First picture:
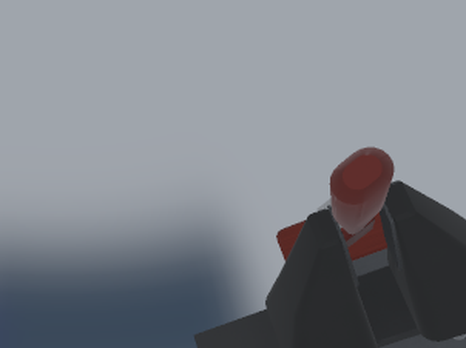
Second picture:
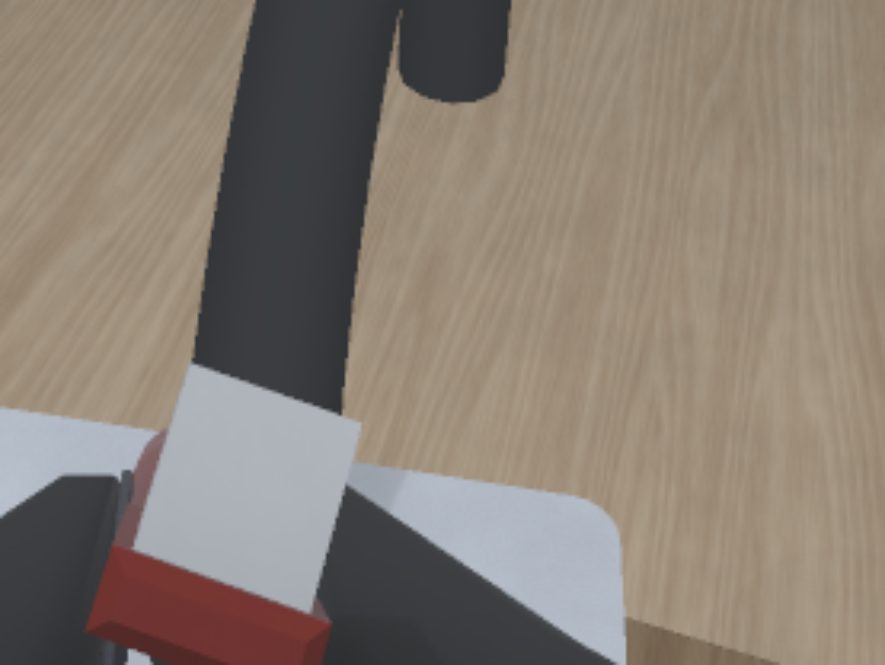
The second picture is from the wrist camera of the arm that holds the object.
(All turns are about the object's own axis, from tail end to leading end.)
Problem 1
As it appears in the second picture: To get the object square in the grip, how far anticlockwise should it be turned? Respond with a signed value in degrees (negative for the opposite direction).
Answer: +18

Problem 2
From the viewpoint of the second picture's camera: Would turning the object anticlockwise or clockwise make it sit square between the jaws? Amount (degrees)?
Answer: 18° anticlockwise

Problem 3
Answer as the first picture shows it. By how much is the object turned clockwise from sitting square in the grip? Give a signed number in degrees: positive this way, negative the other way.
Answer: -18
